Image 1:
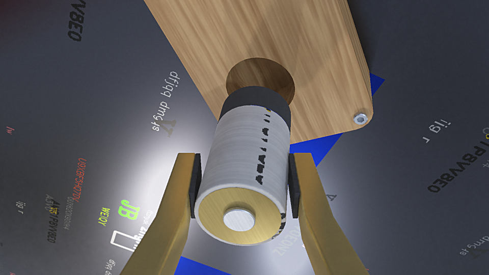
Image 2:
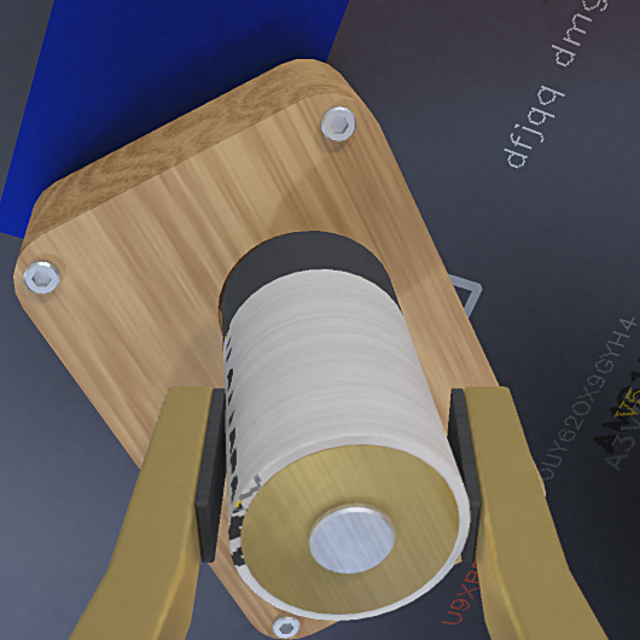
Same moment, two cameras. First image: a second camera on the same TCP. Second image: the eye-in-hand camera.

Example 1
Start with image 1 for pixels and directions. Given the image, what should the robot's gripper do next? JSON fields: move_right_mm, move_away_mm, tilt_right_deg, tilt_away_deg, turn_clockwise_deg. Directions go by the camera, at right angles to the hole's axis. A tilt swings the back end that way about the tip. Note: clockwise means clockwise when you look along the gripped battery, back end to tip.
{"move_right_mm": -1.0, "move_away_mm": -4.9, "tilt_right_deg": -2, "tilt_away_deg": 4, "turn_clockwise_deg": 0}
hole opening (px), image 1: (260,88)
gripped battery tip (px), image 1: (256,115)
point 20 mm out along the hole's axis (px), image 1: (251,120)
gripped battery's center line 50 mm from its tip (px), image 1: (239,217)
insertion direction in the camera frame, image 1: [0.17, -0.65, 0.74]
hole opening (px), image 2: (301,309)
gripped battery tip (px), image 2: (308,309)
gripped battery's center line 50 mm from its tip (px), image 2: (351,534)
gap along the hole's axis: 10.5 mm
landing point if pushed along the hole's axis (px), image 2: (299,281)
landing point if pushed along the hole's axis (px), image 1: (260,98)
